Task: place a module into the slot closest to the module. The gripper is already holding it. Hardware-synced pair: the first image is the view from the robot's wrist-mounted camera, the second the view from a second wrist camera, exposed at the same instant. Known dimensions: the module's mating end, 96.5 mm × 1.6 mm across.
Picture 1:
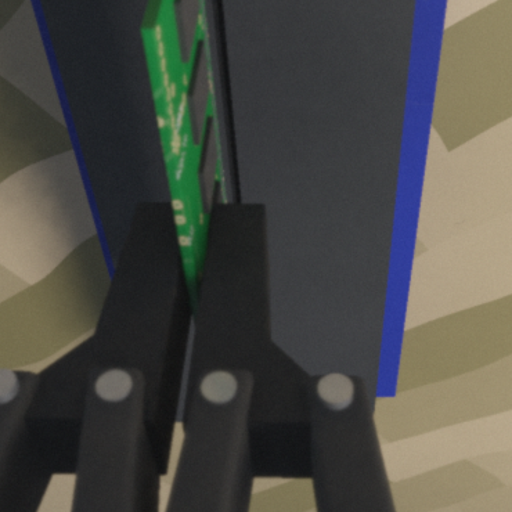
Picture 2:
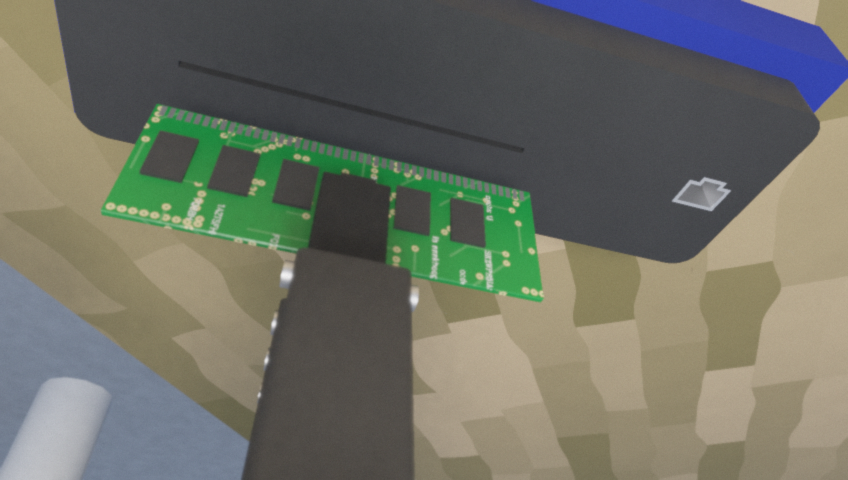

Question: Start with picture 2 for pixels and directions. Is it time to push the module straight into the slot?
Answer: Yes. It's lined up and straight, so slide it straight in.
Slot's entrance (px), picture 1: (226,95)
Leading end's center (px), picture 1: (217,154)
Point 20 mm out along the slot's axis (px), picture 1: (216,161)
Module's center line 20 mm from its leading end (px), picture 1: (205,231)
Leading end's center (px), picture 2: (354,152)
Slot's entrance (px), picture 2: (361,109)
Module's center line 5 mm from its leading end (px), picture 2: (352,165)
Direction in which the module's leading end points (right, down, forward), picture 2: [0.02, -0.75, 0.66]
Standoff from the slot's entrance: 18.0 mm
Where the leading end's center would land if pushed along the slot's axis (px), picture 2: (360,110)
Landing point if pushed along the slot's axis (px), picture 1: (226,95)
